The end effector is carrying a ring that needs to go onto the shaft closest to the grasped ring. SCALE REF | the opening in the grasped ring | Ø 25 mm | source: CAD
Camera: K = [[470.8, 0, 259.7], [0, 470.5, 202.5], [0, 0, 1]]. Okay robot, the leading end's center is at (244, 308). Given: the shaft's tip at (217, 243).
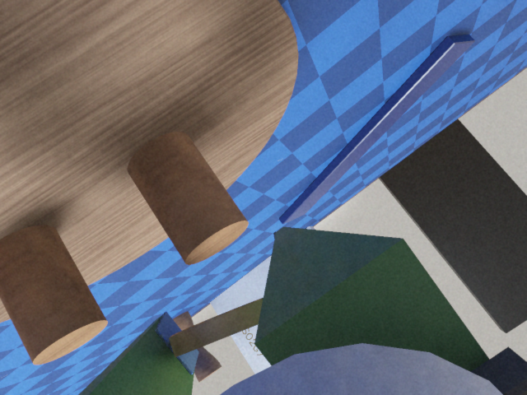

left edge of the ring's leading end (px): (170, 337)
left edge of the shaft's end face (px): (185, 264)
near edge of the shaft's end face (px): (212, 234)
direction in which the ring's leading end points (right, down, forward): [-0.36, -0.90, 0.23]
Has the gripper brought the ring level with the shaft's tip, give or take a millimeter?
no
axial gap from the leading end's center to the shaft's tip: 20.5 mm
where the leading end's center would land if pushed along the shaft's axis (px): (208, 252)
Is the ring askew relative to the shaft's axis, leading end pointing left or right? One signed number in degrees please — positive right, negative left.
13
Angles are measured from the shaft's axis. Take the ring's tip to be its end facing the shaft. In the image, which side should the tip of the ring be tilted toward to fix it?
Left
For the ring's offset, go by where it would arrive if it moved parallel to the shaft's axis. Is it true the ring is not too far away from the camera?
No
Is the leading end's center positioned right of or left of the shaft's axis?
left
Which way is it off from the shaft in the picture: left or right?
Left
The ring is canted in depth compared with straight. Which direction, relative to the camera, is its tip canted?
Toward the camera
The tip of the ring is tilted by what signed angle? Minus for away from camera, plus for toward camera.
+3°
